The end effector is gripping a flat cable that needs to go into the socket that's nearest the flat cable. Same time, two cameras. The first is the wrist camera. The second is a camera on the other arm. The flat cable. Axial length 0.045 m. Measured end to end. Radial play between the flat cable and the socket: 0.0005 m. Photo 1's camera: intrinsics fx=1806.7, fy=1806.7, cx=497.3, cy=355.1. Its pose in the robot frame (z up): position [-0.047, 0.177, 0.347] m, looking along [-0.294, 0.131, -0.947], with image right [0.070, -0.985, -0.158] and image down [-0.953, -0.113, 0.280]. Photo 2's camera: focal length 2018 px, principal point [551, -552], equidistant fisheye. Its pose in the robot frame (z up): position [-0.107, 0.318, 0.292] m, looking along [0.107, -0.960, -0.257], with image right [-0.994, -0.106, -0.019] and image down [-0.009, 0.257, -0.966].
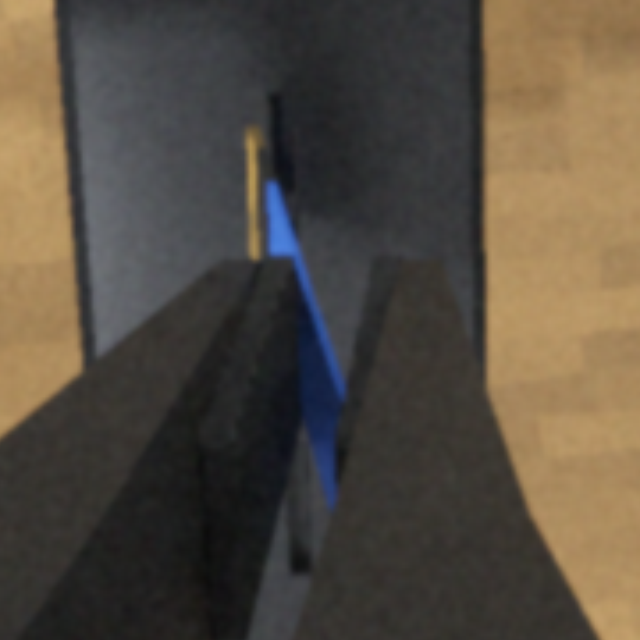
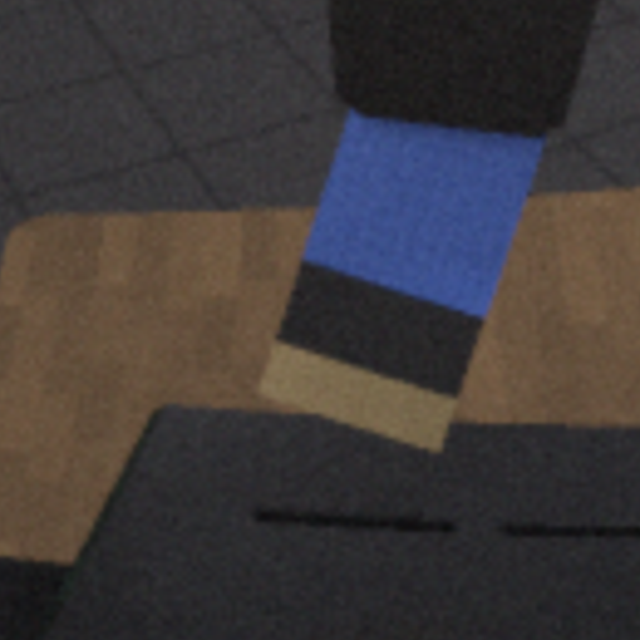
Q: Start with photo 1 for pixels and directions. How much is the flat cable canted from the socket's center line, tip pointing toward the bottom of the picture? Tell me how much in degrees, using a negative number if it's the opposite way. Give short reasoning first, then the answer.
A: Tip at [254, 191]
30 mm back along its center line: [318, 390]
If it were straight, that would be at [258, 283]
The difference has a component of 115.9 px toward the bottom of the picture
At about 13.37 px/mm, that's 115.9 / 13.37 = 8.7 mm
Its tail end leans asin(8.7 / 30) = 17° that way, so its tip points toward the top of the picture
Answer: -17

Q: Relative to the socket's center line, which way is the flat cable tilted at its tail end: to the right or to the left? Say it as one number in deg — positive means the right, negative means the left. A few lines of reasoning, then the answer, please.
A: Tip at [254, 191]
30 mm back along its center line: [318, 390]
If it were straight, that would be at [258, 283]
The difference has a component of 55.8 px to the right
At about 14.07 px/mm, that's 55.8 / 14.07 = 4.0 mm
Its tail end leans asin(4.0 / 30) = 8° that way, so its tip points to the left
Answer: 8

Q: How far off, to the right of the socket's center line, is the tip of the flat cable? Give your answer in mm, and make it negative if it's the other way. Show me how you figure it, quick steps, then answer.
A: Tip at [254, 191], socket at [284, 168]
Gap along the axis ≈ 9.1 mm
Pushed straight in, it lands at [253, 169]
Its miss has a component of 30.8 px to the left
Scale that way ≈ 11.1 px/mm
Offset = 30.8 / 11.1 = 2.8 mm
Answer: -2.8

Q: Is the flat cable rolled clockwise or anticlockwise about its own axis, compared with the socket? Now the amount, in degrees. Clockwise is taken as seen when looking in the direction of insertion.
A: 0°

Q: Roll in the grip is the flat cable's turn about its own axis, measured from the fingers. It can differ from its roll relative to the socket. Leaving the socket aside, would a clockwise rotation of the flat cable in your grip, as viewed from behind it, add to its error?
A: Yes

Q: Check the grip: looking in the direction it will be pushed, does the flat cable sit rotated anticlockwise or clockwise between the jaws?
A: It sits rotated clockwise between the jaws.

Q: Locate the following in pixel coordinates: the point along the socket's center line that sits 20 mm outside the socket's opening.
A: [290, 219]

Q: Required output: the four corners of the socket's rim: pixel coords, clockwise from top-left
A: [270, 94], [291, 94], [297, 240], [277, 240]

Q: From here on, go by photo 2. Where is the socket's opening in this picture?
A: [355, 520]

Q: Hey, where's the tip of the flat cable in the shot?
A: [349, 421]

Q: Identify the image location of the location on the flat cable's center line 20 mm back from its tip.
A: [440, 148]

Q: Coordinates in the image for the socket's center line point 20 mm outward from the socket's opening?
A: [352, 258]

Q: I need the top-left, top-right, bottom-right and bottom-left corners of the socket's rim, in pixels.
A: [260, 507], [455, 518], [453, 531], [256, 519]

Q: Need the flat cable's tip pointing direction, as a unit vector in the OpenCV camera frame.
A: [-0.31, 0.94, -0.16]

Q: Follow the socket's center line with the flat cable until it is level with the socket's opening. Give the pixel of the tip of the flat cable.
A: [351, 538]
